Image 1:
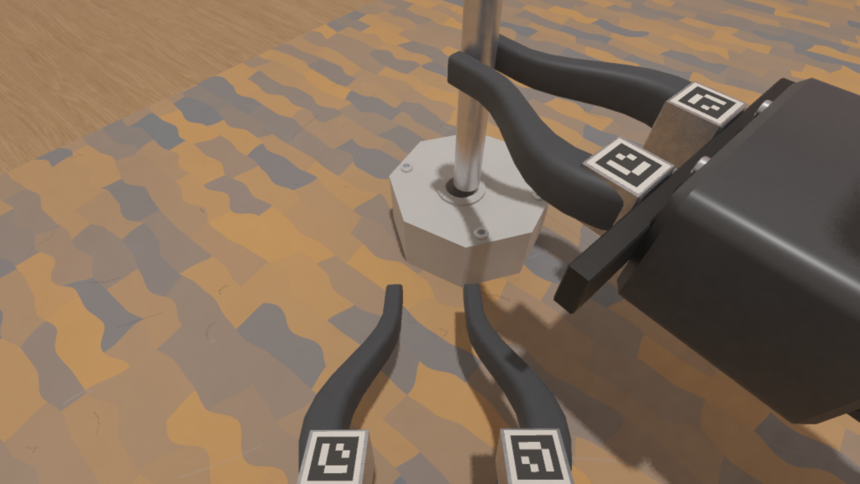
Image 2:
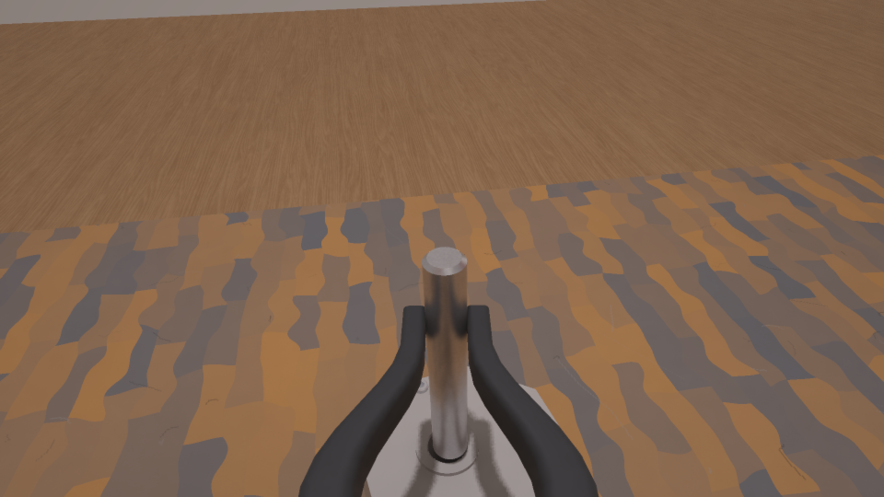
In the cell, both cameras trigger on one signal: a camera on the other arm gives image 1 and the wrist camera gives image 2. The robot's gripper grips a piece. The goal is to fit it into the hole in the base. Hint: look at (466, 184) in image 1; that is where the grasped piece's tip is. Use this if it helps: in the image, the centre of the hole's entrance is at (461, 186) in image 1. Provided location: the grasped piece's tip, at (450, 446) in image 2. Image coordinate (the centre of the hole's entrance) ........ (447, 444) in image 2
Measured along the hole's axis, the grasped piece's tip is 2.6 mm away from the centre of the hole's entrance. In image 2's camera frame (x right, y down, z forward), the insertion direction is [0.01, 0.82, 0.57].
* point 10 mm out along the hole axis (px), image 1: (462, 171)
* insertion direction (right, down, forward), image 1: [0.00, 0.62, 0.78]
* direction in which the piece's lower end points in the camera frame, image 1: [0.01, 0.60, 0.80]
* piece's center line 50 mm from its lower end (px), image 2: (447, 356)
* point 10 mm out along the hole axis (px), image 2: (447, 428)
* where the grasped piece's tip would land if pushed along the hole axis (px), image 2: (450, 450)
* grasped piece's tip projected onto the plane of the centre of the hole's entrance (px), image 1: (466, 187)
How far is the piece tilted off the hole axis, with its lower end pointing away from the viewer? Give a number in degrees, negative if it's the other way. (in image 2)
1
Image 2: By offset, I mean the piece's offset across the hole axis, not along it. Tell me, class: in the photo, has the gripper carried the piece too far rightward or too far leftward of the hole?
It has carried it too far rightward.
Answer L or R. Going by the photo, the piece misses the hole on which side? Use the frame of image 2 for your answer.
R
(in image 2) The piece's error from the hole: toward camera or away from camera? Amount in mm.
Toward camera, 2.4 mm.
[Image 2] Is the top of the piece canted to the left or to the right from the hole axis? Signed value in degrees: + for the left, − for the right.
1
